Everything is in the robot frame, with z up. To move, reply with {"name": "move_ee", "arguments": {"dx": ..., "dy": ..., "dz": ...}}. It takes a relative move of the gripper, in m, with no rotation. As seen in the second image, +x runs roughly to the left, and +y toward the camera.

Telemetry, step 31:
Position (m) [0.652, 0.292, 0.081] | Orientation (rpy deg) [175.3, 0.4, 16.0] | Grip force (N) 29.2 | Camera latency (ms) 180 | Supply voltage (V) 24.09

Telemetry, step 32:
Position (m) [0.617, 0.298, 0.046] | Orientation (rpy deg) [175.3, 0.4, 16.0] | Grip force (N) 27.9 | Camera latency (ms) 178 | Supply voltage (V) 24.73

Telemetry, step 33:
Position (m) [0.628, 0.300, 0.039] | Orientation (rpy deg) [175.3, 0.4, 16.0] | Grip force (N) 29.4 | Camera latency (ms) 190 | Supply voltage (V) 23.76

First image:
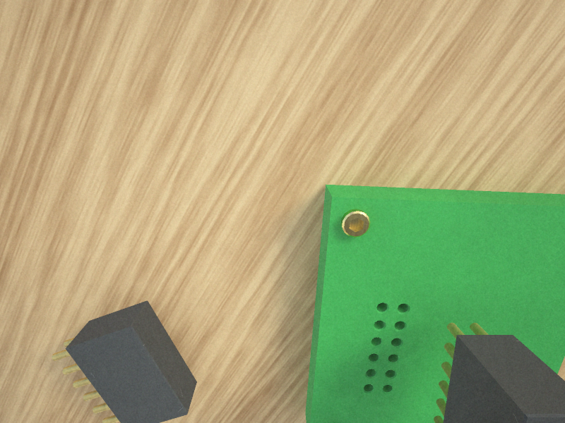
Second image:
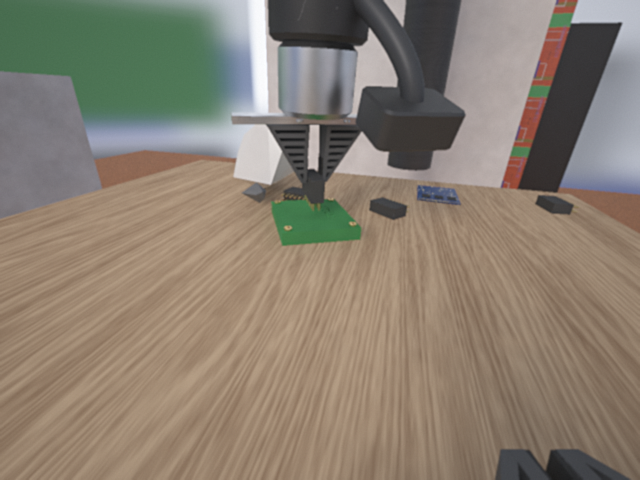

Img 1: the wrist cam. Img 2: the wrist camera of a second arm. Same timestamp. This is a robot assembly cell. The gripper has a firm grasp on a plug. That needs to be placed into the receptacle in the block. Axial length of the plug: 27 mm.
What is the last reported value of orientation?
[175.3, 0.4, 16.0]
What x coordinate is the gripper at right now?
0.628
